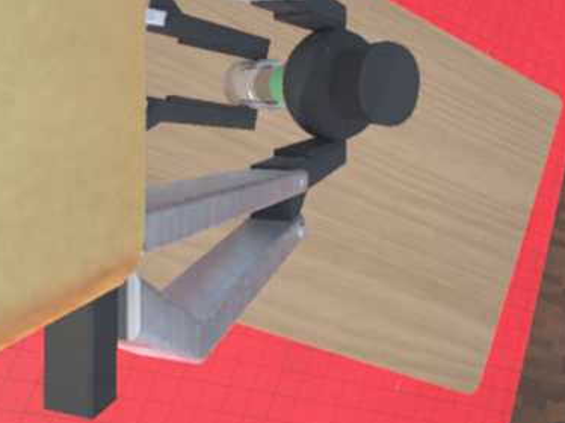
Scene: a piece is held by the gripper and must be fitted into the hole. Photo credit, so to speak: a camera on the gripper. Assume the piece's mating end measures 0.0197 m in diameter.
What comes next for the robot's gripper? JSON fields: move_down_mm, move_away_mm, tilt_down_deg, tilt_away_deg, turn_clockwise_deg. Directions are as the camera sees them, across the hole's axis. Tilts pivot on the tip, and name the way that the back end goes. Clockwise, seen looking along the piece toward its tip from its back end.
{"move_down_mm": 0.1, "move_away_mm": 2.9, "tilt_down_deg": 0, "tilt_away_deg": 0, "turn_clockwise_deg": 0}

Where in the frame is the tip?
(287, 84)

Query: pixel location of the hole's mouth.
(272, 84)

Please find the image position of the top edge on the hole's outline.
(272, 64)

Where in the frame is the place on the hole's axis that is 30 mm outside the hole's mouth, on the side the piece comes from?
(304, 84)

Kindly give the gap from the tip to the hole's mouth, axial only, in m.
0.020

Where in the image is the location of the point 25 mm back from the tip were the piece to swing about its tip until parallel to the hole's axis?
(317, 84)

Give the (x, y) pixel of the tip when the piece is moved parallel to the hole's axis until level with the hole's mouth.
(267, 84)

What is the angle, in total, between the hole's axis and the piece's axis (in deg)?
0
